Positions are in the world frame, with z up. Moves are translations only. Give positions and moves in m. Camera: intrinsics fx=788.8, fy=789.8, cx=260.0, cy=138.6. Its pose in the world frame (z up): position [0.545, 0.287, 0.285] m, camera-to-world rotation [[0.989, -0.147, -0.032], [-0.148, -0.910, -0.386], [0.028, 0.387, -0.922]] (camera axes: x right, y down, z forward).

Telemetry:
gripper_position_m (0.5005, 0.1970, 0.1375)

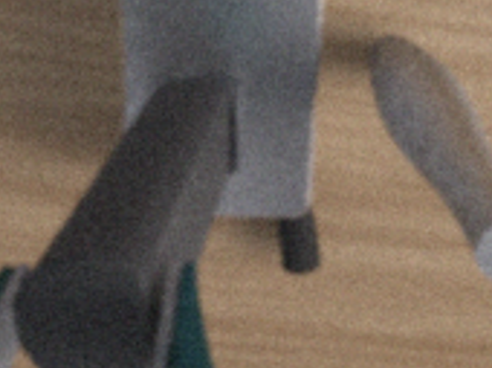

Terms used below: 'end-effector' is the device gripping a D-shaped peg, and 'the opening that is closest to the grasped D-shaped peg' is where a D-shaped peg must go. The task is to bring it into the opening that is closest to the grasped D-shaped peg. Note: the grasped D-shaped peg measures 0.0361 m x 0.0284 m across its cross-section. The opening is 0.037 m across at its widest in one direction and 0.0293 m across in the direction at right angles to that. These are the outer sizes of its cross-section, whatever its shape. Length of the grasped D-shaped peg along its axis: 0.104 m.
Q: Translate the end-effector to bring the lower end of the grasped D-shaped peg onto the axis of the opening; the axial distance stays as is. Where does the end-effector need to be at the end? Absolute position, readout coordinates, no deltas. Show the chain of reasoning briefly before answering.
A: Now at (0.5005, 0.1970, 0.1375)
Move by (0.0015, -0.0046, 0.0000)
x: 0.5005 + 0.0015 = 0.5020
y: 0.1970 - 0.0046 = 0.1924
z: 0.1375 + 0.0000 = 0.1375
Answer: (0.5020, 0.1924, 0.1375)

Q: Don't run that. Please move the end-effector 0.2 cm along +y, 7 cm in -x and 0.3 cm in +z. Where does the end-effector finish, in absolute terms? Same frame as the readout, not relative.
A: (0.4305, 0.1990, 0.1405)
